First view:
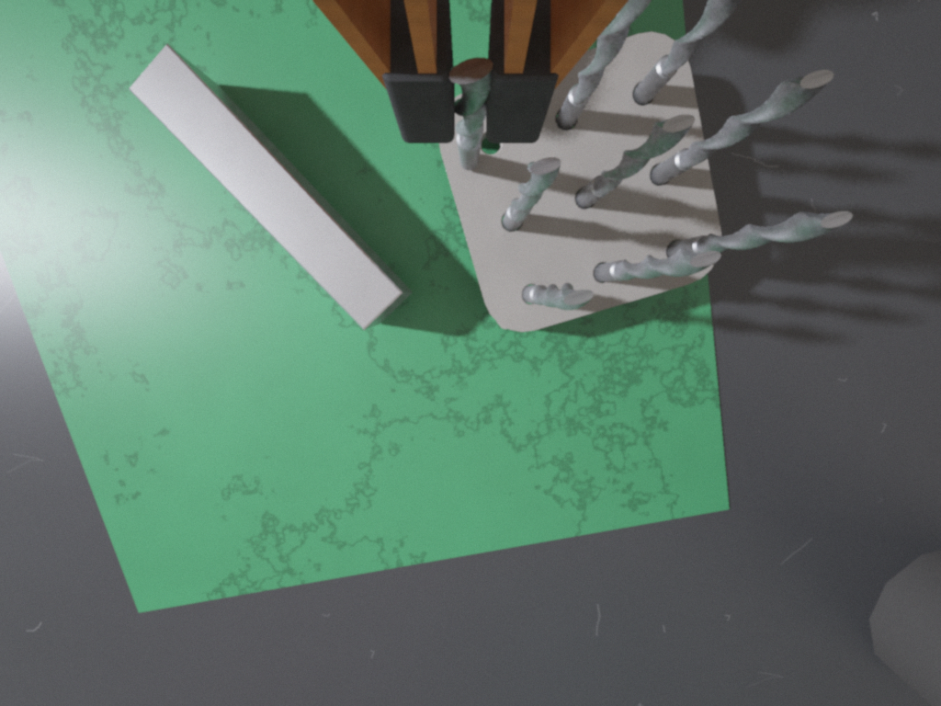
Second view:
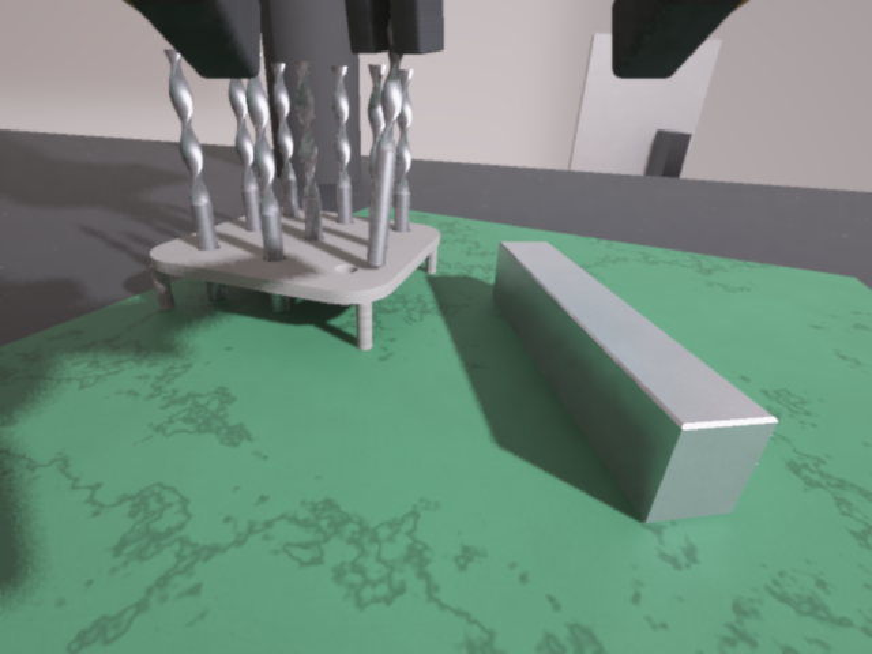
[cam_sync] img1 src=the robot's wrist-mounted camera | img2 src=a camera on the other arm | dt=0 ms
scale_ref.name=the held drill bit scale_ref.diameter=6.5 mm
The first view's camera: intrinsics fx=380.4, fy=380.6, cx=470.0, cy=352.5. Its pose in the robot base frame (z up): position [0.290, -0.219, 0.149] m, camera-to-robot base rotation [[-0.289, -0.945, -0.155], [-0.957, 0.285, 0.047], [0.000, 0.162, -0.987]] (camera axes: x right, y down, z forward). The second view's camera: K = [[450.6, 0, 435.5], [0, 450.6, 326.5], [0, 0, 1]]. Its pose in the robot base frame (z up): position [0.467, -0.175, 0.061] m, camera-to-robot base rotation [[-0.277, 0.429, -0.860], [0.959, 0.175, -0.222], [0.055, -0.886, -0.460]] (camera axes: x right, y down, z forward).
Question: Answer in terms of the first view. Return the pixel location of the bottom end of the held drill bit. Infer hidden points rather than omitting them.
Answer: (469, 160)
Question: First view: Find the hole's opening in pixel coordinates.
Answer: (491, 142)
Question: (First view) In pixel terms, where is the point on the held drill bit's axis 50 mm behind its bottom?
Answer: (469, 124)
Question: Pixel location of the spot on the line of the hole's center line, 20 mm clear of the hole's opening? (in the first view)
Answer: (494, 117)
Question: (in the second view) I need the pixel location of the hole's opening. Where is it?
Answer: (346, 269)
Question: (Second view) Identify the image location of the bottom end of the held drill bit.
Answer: (375, 265)
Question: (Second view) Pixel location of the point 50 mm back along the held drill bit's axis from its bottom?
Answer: (391, 102)
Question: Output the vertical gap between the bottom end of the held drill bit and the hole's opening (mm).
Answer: 2 mm
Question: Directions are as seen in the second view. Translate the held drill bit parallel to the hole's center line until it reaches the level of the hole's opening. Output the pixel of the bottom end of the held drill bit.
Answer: (375, 269)
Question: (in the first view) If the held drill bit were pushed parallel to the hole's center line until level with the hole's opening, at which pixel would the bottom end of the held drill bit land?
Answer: (469, 161)
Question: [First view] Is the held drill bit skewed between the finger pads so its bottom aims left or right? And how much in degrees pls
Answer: 0°
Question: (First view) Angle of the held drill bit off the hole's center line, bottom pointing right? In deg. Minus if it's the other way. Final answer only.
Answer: -1
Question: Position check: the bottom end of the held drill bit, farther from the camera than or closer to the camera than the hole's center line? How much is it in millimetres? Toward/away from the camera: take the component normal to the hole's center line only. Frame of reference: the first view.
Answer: Closer, 7 mm
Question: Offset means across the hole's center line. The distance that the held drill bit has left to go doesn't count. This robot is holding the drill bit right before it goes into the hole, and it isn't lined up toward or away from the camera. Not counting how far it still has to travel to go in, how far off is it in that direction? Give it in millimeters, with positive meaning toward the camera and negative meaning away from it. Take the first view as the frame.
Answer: +7 mm
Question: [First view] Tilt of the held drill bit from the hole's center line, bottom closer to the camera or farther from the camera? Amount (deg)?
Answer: Farther, 9°
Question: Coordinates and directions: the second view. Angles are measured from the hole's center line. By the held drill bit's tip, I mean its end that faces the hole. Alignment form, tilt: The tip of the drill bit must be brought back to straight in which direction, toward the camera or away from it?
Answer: The tip must be brought back 7° away from the camera.
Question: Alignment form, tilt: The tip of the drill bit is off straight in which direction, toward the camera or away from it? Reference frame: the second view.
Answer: The tip is off straight by 7° toward the camera.
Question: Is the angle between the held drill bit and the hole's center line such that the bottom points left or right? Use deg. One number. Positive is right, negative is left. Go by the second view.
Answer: -6
